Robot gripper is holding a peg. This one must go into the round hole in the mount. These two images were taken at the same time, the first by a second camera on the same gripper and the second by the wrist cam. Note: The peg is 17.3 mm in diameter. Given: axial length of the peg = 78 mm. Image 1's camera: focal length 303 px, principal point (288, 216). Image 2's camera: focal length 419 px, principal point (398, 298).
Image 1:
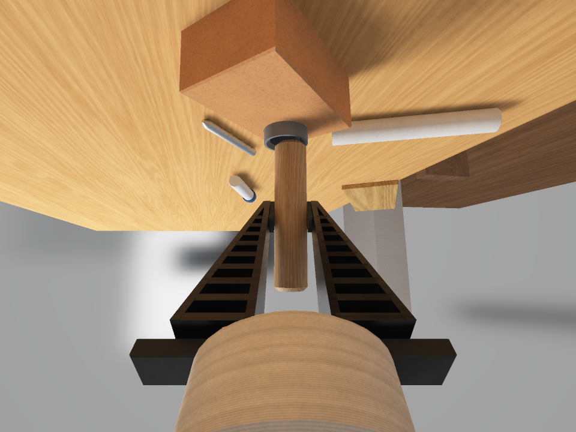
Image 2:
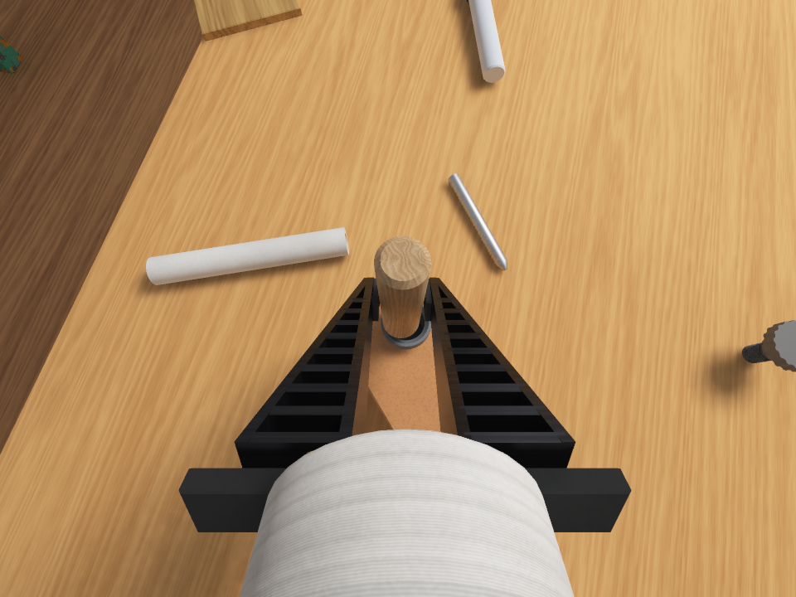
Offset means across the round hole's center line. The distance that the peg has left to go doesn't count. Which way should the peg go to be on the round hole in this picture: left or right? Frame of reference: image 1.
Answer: left
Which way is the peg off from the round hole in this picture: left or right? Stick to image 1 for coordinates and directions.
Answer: right
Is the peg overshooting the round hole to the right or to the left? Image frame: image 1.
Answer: right
